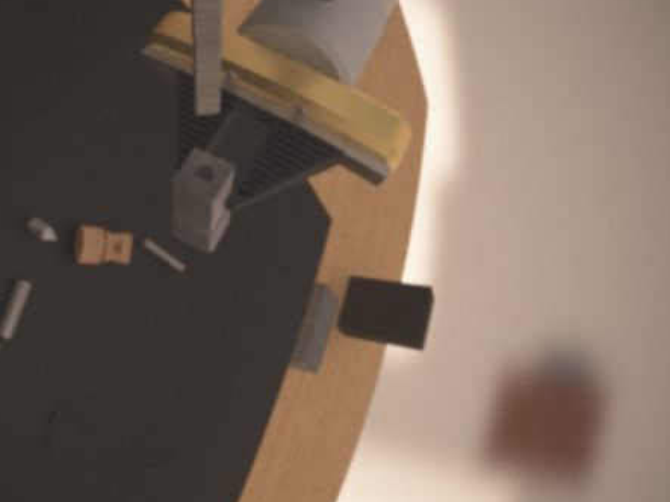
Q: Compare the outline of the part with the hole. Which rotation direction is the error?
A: Counterclockwise

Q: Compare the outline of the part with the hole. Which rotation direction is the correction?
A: Clockwise

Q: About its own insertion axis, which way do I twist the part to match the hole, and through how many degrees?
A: Clockwise, through 34 degrees.

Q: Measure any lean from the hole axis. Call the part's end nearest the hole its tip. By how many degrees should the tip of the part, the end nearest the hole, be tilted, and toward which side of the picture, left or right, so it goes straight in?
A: 2° to the left

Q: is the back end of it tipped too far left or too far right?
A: left
